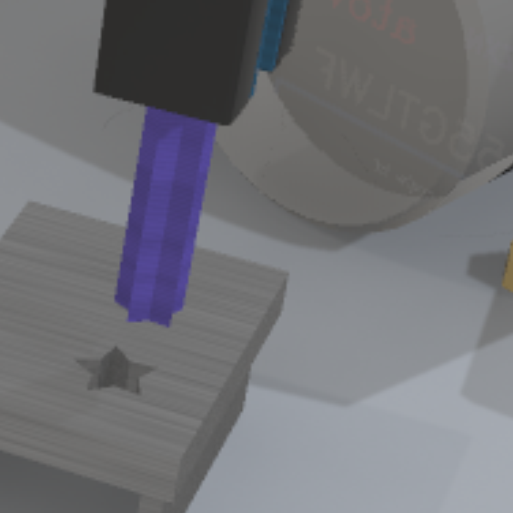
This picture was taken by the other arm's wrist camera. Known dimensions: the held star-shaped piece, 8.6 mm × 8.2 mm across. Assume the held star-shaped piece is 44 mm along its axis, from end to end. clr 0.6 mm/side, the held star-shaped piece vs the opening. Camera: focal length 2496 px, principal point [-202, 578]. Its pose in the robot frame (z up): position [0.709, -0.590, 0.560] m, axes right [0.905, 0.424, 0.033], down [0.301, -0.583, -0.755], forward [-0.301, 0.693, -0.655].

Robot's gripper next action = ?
Tilt the held star-shaped piece's tail end 5.7° toward the camera, pivoting on its lower end. Move the held star-shaped piece 3 mm left and 3 mm toward the camera. Then guide it straight in.
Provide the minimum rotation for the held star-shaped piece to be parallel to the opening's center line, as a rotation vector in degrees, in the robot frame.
[6, 0, 0]
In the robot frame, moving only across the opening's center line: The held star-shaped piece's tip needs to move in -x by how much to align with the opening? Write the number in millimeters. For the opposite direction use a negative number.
2
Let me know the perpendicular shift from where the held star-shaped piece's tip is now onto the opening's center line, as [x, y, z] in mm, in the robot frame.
[-2.2, -3.3, 0.0]
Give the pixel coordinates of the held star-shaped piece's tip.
[148, 311]
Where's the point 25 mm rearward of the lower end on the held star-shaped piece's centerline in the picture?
[180, 128]
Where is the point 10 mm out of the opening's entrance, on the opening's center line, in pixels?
[124, 306]
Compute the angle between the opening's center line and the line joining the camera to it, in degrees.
54.4°
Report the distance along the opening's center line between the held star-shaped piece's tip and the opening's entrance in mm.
8 mm
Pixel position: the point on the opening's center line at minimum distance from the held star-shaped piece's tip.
[122, 320]
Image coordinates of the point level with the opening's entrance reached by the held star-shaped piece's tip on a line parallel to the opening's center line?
[140, 362]
